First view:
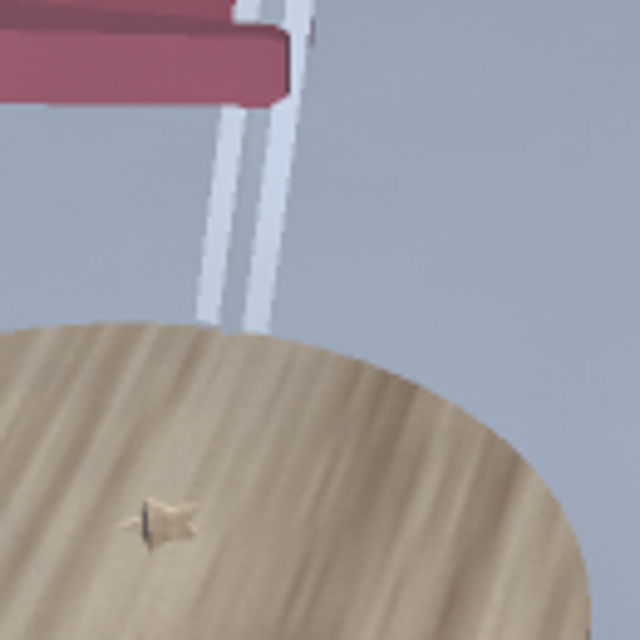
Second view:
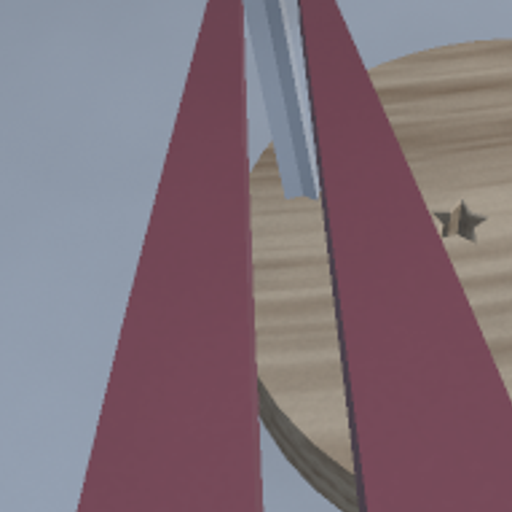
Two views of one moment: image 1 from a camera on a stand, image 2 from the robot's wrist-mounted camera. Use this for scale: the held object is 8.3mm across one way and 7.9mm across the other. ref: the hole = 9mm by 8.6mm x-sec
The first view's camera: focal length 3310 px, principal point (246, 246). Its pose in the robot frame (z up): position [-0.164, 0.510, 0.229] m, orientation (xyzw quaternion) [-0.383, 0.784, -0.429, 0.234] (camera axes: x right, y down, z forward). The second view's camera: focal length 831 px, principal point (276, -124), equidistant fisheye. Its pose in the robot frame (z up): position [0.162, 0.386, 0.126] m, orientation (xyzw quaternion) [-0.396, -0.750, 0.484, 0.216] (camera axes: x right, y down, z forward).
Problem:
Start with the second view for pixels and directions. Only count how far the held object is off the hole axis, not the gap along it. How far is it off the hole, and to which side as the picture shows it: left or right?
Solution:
24.6 mm to the left

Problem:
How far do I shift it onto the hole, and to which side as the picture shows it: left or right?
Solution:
24.6 mm to the right

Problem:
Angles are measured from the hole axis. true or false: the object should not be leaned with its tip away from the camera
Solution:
false

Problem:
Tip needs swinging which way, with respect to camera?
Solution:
Away from the camera.

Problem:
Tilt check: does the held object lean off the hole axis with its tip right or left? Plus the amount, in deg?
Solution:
7° right

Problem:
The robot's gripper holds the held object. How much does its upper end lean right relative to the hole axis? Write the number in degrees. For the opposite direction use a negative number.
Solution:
-7

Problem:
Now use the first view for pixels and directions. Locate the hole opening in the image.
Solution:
(162, 523)

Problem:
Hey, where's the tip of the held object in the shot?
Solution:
(234, 320)

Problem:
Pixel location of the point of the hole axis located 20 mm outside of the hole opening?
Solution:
(152, 367)

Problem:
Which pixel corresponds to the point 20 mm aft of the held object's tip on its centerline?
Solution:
(255, 160)

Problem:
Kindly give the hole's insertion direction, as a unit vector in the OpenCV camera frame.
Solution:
[0.04, 0.85, 0.52]

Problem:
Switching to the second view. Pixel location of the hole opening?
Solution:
(458, 221)

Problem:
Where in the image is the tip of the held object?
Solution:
(307, 185)

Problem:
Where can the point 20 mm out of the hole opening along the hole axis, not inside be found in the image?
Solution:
(469, 135)

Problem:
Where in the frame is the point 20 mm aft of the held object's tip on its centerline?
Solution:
(286, 80)

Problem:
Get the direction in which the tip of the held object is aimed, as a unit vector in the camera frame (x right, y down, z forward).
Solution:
[0.17, 0.93, 0.31]

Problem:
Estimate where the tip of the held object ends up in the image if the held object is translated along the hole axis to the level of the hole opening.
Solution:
(309, 227)

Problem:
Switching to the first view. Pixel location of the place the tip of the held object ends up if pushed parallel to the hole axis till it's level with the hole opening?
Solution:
(237, 398)

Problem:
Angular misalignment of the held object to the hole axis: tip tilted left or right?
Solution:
Left
